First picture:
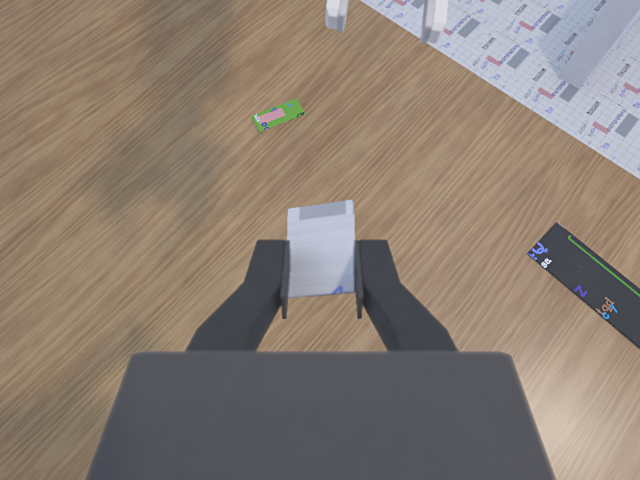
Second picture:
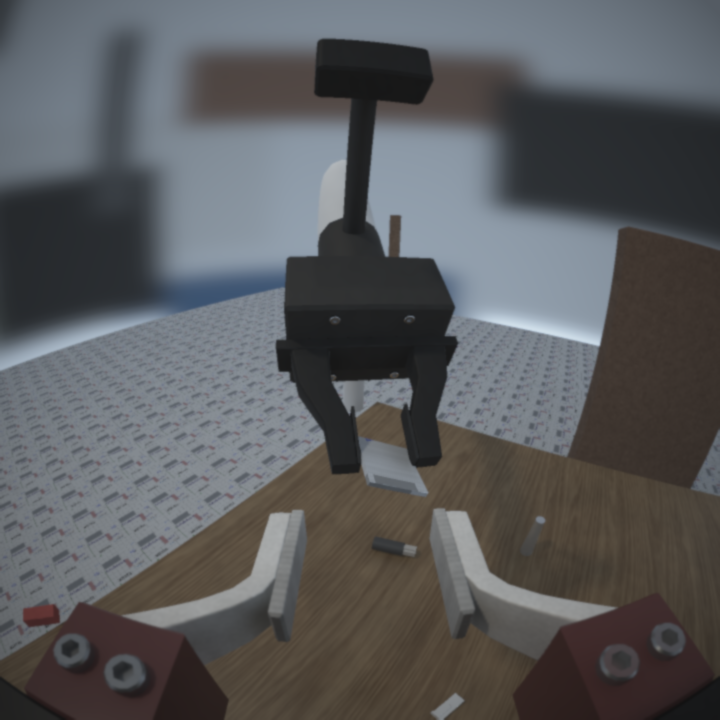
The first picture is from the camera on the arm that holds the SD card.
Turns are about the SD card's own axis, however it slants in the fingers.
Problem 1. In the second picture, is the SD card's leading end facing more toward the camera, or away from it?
toward

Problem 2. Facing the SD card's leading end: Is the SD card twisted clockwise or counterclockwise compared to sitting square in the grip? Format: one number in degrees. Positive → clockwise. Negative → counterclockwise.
21
